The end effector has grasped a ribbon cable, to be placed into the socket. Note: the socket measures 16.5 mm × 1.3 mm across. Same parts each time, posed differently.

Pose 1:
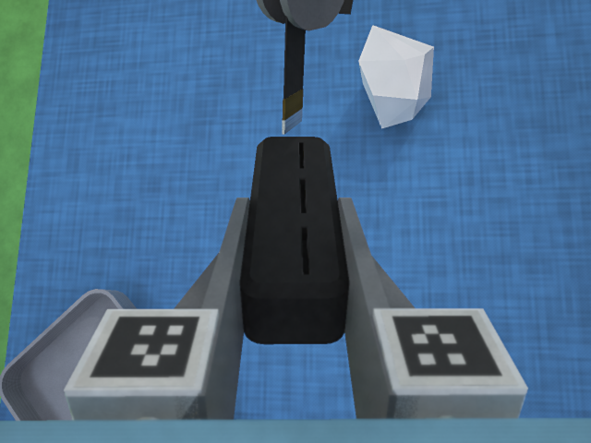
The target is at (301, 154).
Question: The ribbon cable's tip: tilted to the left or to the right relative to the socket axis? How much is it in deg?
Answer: Left, 2°
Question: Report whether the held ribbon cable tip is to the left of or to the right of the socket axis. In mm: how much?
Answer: Left, 2.8 mm
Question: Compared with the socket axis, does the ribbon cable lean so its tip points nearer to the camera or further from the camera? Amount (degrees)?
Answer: Nearer, 9°
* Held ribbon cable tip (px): (292, 127)
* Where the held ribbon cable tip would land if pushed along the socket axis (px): (292, 145)
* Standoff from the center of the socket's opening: 5.9 mm

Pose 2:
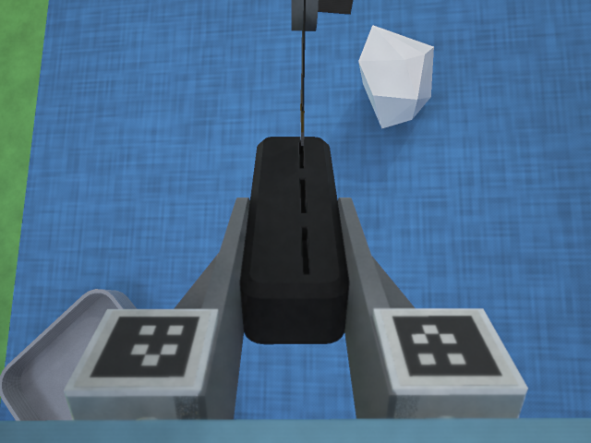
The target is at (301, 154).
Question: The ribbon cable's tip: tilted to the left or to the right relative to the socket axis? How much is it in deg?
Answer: 0°
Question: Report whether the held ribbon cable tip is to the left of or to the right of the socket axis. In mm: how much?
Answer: 0.0 mm
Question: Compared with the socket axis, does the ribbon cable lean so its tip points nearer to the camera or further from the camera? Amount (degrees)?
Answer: 0°
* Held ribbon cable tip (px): (301, 133)
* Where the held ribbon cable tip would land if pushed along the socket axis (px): (301, 154)
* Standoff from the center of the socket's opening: 6.7 mm

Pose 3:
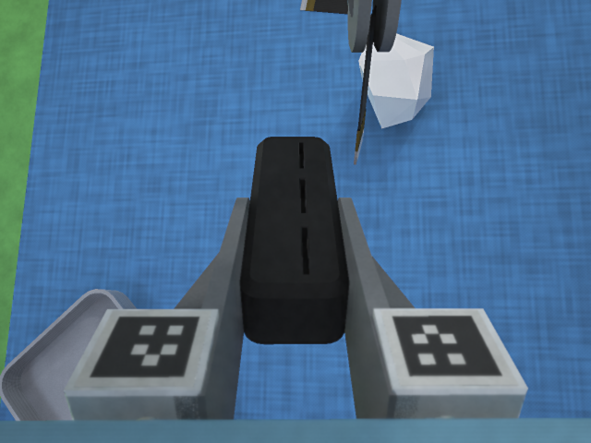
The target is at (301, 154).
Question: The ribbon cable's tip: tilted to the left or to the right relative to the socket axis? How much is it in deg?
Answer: Left, 1°
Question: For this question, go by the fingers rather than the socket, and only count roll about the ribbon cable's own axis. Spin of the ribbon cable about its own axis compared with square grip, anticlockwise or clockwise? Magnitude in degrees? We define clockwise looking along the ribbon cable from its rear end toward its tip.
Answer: Clockwise, 13°
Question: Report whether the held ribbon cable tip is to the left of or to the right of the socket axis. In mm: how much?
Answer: Right, 16.5 mm
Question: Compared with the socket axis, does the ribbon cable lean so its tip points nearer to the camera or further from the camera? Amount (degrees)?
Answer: 0°
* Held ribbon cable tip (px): (358, 151)
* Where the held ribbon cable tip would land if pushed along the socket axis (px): (357, 159)
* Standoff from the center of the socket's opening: 2.5 mm

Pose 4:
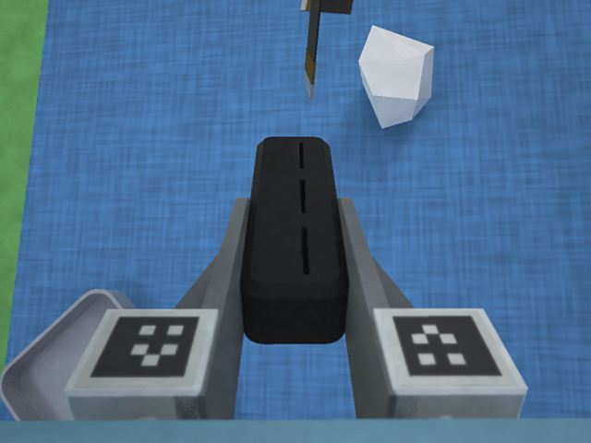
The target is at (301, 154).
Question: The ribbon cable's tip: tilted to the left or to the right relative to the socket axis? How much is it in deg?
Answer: Left, 4°
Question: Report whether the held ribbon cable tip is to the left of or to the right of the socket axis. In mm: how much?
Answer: Right, 1.5 mm
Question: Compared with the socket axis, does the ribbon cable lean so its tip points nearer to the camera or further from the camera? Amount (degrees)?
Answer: Nearer, 3°
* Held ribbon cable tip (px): (307, 90)
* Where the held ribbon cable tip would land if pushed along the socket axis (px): (306, 145)
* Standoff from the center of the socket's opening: 17.2 mm

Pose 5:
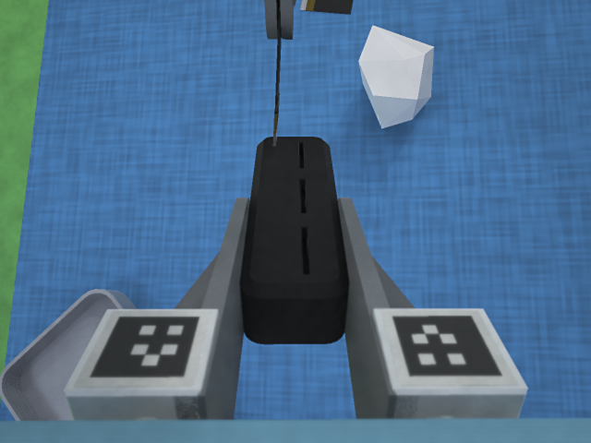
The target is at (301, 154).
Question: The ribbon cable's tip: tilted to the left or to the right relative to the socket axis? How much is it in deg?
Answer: Left, 3°
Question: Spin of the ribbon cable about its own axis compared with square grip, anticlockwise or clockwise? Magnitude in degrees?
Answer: 0°
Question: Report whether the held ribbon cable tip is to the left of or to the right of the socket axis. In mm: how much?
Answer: Left, 7.7 mm
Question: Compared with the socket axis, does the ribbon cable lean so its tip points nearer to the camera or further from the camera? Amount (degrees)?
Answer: 0°
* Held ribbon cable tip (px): (275, 134)
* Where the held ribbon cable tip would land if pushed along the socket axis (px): (275, 142)
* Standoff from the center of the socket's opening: 2.8 mm

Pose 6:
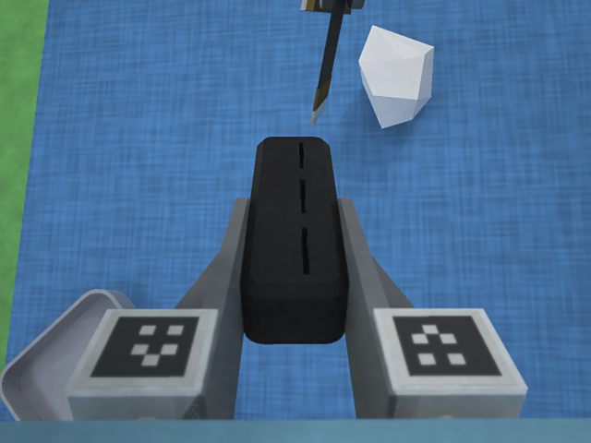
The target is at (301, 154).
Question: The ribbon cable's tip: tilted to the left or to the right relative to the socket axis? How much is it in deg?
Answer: Left, 9°
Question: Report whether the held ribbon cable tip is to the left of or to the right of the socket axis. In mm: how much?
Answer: Right, 4.4 mm
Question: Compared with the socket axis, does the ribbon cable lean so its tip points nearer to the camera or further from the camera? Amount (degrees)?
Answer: Nearer, 4°
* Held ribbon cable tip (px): (317, 117)
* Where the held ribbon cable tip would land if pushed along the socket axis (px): (316, 157)
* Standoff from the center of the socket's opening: 12.5 mm

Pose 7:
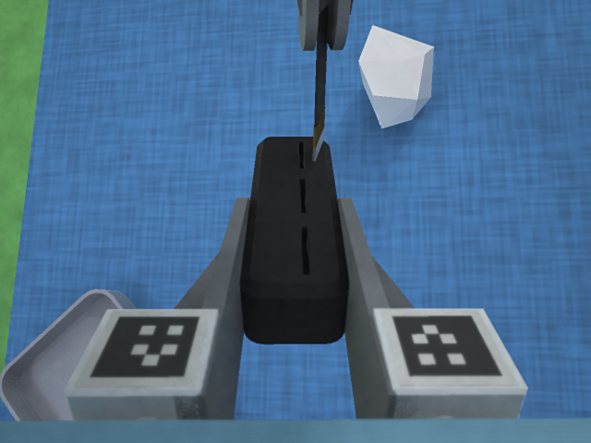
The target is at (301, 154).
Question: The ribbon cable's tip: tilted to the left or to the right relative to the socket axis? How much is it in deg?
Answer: 0°
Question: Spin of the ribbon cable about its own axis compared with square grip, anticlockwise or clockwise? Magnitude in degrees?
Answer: Clockwise, 16°
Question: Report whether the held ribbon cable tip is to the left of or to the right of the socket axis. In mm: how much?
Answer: Right, 4.9 mm
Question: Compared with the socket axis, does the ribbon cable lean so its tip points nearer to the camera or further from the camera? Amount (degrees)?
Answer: Nearer, 2°
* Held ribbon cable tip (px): (318, 149)
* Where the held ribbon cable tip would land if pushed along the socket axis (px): (318, 155)
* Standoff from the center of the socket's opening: 2.1 mm

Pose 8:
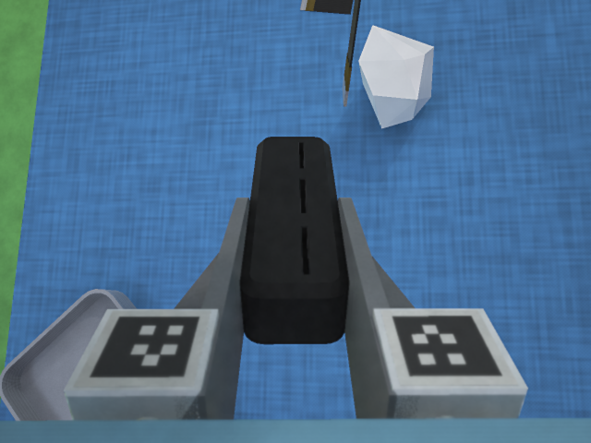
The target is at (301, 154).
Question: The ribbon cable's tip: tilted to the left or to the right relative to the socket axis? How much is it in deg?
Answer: Left, 4°
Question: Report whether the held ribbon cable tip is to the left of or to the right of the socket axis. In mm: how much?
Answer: Right, 11.4 mm
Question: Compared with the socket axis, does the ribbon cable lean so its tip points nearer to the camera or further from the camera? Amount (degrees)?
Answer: Nearer, 4°
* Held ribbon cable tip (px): (344, 97)
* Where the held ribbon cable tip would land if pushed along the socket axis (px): (340, 155)
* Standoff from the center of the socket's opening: 17.9 mm
